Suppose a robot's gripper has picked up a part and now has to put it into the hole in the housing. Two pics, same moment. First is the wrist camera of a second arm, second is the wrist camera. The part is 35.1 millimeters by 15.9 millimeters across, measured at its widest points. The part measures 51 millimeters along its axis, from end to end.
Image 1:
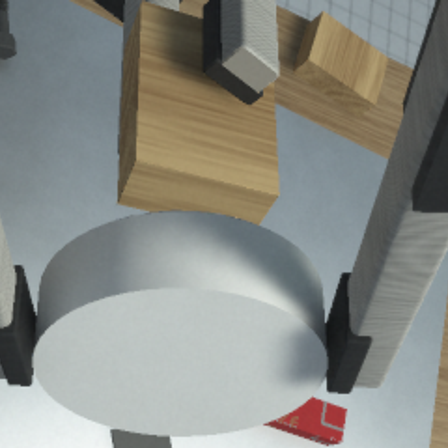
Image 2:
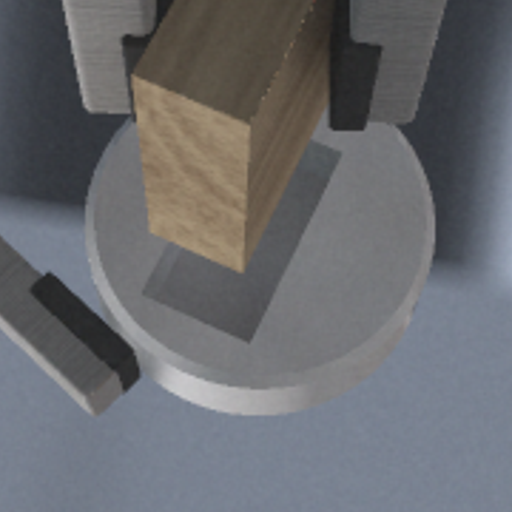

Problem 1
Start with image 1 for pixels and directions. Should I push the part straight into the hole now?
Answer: Yes. It's lined up and straight, so slide it straight in.
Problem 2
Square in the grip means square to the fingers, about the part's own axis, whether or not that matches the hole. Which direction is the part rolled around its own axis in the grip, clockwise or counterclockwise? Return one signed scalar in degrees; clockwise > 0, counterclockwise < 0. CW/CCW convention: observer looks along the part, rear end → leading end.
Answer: +23
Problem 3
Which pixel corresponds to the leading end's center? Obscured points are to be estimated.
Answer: (197, 199)
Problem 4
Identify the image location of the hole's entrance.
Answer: (194, 294)
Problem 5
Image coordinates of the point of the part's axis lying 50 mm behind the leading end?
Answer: (197, 48)
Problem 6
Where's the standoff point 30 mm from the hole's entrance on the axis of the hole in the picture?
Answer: (194, 189)
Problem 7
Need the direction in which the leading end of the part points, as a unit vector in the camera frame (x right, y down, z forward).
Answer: [-0.01, 0.91, -0.42]
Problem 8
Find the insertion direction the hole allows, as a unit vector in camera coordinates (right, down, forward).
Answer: [-0.01, 0.91, -0.42]
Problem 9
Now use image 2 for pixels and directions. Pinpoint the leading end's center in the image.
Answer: (244, 160)
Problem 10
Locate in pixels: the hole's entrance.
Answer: (244, 221)
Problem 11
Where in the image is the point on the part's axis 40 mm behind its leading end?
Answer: (249, 33)
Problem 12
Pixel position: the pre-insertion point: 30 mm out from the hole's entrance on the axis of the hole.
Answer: (247, 148)
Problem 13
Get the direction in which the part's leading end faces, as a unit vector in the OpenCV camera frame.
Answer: [-0.03, 0.40, 0.92]
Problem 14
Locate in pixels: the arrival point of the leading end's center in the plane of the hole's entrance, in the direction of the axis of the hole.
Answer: (242, 225)
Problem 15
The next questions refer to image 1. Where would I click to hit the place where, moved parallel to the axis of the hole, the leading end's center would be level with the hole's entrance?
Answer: (197, 294)
